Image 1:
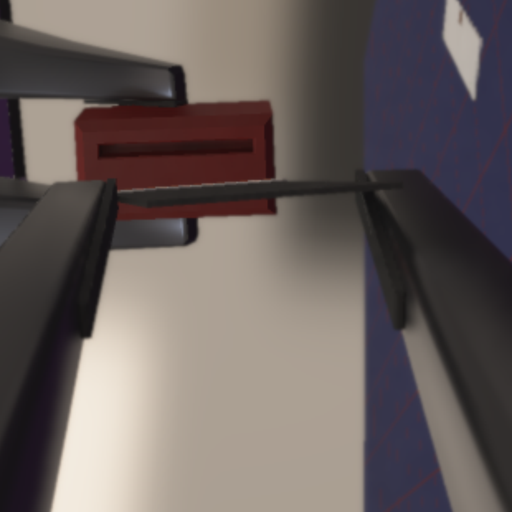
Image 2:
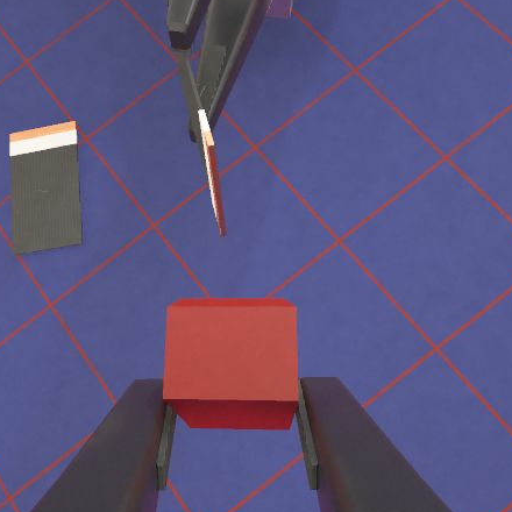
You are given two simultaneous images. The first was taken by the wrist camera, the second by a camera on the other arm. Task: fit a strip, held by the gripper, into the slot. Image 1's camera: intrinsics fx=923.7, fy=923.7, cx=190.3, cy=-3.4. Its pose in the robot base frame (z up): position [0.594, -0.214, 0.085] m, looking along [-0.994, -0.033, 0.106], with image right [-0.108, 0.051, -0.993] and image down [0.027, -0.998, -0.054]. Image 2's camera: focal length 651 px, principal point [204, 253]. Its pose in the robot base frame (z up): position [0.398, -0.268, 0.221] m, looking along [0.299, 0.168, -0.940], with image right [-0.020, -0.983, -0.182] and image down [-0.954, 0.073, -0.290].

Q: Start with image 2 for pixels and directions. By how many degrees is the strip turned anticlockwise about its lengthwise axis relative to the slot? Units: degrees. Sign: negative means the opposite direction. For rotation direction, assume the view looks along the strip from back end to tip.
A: 0
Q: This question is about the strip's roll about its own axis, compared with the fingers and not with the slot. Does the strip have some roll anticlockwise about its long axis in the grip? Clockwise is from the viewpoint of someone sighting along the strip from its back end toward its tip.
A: Yes
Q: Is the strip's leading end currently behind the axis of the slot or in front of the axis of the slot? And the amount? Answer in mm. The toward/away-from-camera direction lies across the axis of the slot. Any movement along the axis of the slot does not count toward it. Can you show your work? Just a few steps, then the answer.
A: Image 2: tip at [218, 194], slot at [214, 327]
Image 1: tip at [184, 189], slot at [176, 148]
Let g be the gap along the axis, d the offset away from image 2's camera, and s the offset to the right in image 2
s ≈ 0.2 mm
In image 2 it looks 26.7 mm out along the axis: 0.97 g - 0.25 d = 26.7
In image 1 it looks 2.7 mm across the axis (right is positive): 0.94 d + 0.34 s = 2.7
Solving: g = 28.2 mm, d = 2.8 mm
=> 2.8 mm behind
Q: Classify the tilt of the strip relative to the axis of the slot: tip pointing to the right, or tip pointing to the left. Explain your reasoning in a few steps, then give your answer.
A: Tip at [218, 194]
30 mm back along its center line: [191, 98]
If it were straight, that would be at [221, 71]
The difference has a component of 29.6 px to the left
At about 4.46 px/mm, that's 29.6 / 4.46 = 6.6 mm
Its back end leans asin(6.6 / 30) = 13° that way, so its tip points to the right
=> Right
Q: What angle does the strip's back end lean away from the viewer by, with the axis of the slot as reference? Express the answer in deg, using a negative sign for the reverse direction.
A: 16
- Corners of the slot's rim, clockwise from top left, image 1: [98, 145], [253, 139], [253, 152], [99, 158]
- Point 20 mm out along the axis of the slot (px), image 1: [169, 176]
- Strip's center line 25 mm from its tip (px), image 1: [220, 191]
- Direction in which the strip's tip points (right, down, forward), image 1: [-0.20, 0.19, 0.96]
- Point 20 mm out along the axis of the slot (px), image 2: [216, 226]
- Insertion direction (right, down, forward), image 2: [-0.03, 0.93, -0.36]
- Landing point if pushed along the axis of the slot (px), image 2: [215, 331]
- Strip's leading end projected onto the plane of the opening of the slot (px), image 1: [190, 148]
